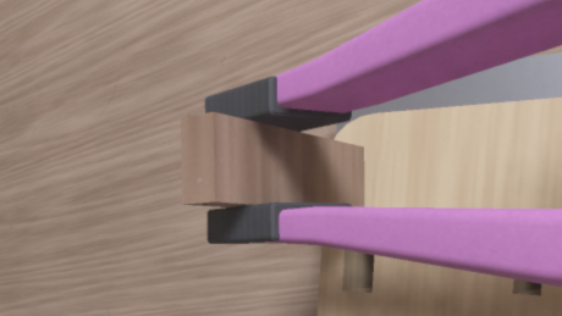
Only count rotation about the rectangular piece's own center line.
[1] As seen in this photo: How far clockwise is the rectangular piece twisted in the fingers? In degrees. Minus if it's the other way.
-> 0
